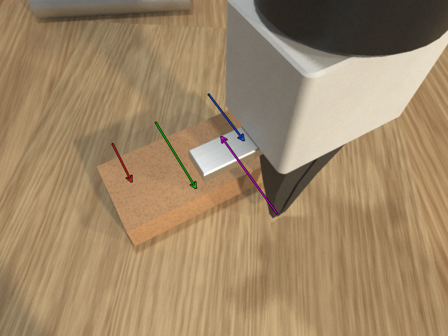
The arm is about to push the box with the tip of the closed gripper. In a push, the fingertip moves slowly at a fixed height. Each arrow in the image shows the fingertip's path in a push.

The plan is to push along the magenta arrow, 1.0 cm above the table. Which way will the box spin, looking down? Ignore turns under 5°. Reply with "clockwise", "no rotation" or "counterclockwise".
counterclockwise

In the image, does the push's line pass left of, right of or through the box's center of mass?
Right of it

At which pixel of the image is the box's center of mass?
[186, 173]

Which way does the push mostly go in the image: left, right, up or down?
up

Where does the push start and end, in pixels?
From [276, 213] to [221, 136]
